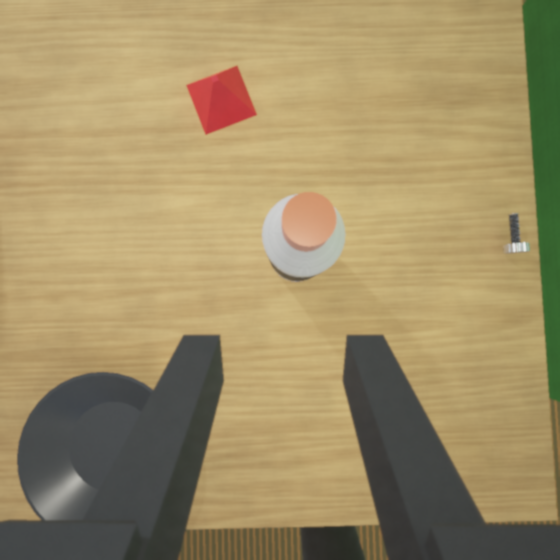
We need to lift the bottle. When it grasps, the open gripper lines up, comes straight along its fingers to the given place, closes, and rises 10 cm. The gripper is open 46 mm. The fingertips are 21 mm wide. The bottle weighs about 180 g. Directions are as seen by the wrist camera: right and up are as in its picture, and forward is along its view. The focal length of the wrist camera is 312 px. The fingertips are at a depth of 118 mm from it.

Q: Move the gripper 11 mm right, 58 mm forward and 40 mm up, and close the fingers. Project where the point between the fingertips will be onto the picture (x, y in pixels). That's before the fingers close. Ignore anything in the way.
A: (302, 261)

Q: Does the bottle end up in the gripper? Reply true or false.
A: false

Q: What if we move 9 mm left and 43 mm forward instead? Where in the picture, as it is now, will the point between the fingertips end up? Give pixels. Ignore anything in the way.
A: (265, 338)

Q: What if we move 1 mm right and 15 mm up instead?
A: (286, 317)
